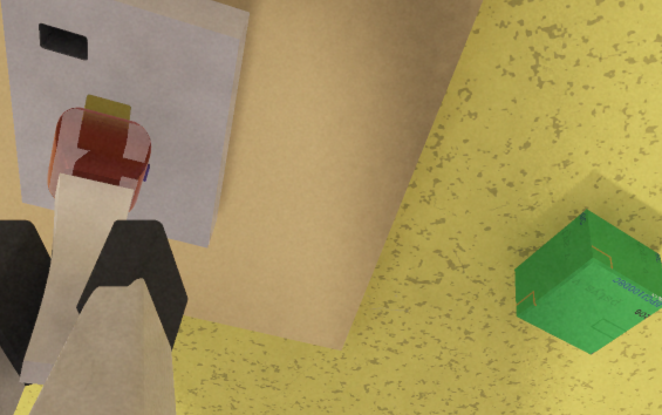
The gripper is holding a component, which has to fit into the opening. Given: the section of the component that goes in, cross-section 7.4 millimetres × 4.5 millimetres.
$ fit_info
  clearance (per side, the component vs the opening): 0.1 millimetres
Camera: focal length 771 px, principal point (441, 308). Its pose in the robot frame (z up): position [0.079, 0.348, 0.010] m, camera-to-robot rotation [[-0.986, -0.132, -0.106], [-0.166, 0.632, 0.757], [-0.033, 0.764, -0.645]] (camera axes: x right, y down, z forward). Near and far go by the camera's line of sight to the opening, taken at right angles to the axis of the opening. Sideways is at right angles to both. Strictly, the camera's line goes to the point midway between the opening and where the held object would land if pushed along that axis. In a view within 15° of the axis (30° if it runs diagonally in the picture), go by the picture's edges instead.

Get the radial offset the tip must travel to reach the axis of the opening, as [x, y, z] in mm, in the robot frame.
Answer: [7.4, -9.0, 0.0]

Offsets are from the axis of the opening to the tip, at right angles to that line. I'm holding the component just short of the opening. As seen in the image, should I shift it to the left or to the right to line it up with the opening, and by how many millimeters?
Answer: To the left, 11.0 mm

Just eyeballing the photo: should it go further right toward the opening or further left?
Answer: It should go further left.

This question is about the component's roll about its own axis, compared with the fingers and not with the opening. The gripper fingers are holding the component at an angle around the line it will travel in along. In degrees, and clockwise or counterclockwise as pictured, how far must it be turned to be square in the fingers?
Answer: 28 degrees, counterclockwise

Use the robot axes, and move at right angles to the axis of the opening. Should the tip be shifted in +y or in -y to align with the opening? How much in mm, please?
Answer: 9.0 mm -y

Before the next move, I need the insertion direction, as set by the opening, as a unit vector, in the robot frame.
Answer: [0.00, 0.00, -1.00]

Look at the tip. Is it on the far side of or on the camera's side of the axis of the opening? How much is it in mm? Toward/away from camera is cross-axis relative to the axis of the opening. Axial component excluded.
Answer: 3.9 mm to the far side

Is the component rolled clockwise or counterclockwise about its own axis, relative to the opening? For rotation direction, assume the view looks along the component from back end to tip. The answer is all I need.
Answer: Clockwise

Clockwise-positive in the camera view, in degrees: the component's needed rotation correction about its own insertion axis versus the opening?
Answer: -9°

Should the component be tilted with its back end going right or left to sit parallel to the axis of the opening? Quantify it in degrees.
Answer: 11° left

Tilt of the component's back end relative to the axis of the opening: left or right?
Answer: Right
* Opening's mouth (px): (63, 42)
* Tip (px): (107, 108)
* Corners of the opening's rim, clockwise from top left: (39, 23), (86, 37), (86, 60), (41, 47)
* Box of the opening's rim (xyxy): [39, 23, 86, 60]
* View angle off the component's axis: 40°
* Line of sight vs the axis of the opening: 40°
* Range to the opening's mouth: 15.6 cm
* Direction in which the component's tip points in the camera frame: [-0.15, -0.80, 0.58]
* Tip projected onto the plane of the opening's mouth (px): (115, 92)
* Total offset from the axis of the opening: 11.7 mm
